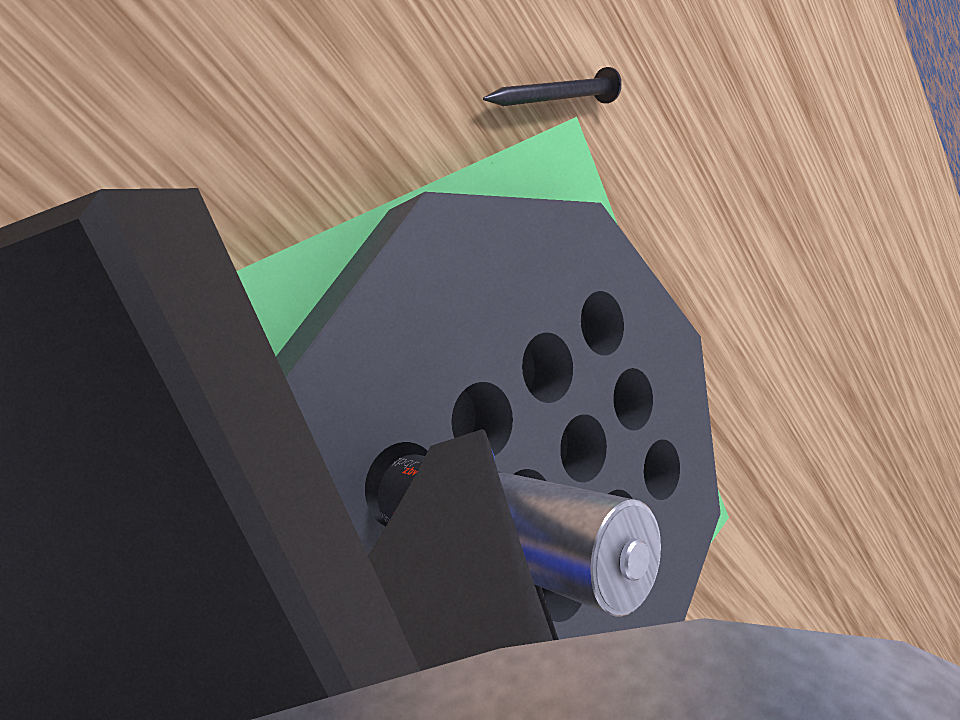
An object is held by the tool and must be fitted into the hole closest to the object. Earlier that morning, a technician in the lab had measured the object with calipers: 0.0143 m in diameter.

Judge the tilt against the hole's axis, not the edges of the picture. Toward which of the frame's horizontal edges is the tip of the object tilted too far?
Toward the top edge

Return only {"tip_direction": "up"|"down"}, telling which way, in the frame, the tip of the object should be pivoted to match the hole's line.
{"tip_direction": "down"}

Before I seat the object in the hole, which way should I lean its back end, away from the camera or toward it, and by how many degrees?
Toward the camera, by 3 degrees.

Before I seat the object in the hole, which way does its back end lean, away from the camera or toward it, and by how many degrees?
Away from the camera, by 3 degrees.

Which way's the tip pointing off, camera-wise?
Toward the camera.

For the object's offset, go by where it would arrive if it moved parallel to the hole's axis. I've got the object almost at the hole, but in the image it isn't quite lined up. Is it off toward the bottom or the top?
bottom
